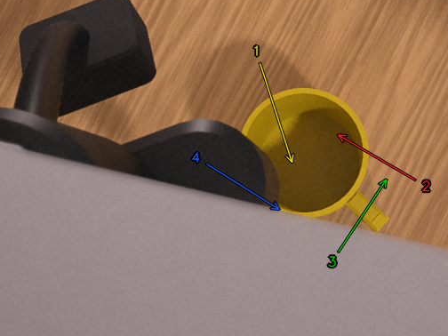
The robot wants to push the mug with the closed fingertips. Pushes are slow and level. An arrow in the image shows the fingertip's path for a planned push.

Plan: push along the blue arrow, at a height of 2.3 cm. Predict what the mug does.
It slides, and turns counterclockwise by about 30° (seen from above).
